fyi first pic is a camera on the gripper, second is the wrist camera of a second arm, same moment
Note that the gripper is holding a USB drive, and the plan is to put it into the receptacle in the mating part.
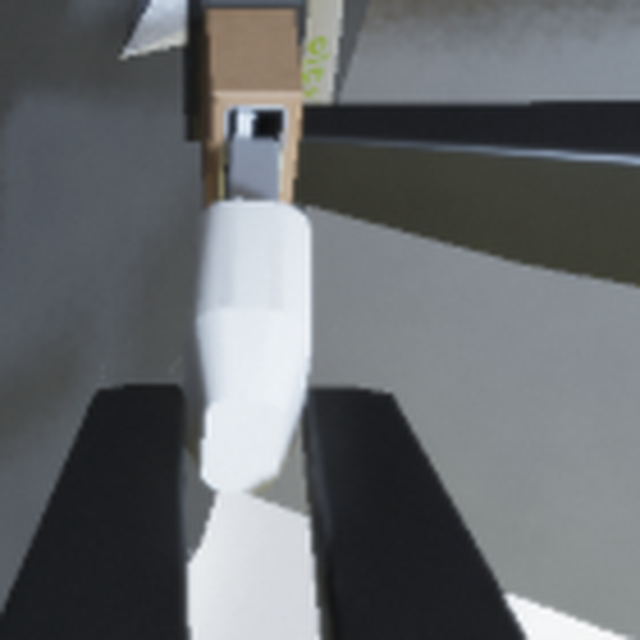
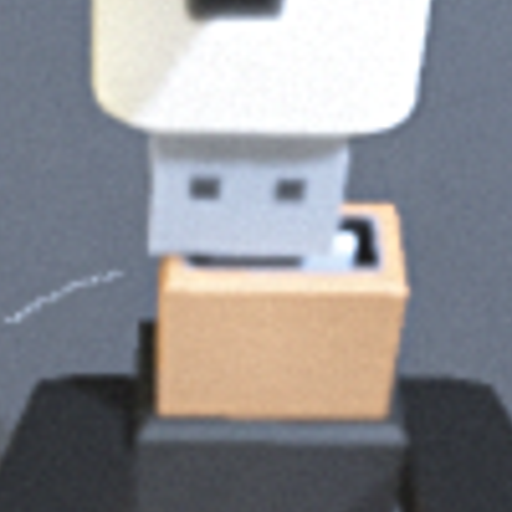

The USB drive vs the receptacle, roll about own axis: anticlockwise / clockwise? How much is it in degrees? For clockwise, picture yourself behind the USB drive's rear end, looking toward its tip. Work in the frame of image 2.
0°
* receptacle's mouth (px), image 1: (252, 161)
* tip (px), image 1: (250, 187)
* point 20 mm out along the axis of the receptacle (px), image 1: (264, 317)
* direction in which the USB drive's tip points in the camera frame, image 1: [0.07, -0.70, 0.71]
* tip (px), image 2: (241, 234)
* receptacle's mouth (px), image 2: (281, 242)
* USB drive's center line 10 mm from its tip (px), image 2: (250, 112)
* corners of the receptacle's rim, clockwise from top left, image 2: (186, 214), (373, 216), (380, 270), (187, 268)
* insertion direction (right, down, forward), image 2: [-0.02, 0.72, 0.69]
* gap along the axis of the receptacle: 0.6 mm
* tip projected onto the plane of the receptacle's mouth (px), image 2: (240, 241)
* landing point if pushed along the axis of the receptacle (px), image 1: (250, 183)
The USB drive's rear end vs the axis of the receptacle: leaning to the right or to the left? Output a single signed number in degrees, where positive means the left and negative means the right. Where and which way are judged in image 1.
4
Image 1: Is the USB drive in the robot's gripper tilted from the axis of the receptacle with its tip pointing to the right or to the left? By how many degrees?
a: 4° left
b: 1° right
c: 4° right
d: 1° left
c
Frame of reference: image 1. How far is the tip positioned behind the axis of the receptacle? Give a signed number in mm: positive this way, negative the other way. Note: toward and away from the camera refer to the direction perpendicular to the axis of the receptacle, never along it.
2.7
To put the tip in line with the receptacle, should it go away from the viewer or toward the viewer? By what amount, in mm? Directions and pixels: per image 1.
2.7 mm toward
